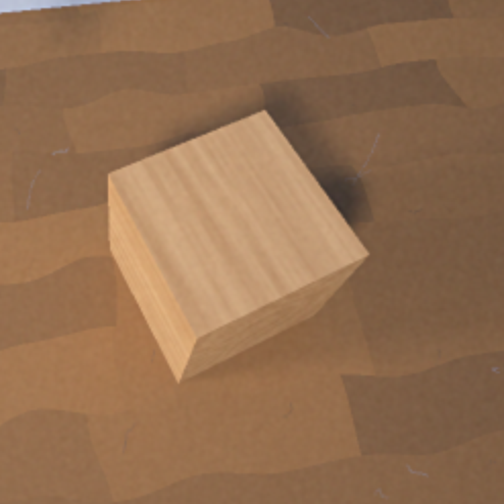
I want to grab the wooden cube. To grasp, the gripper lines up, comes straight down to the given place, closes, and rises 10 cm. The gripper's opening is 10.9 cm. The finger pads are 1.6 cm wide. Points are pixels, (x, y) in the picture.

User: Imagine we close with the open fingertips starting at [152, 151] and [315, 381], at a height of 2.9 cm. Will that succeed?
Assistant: Yes.
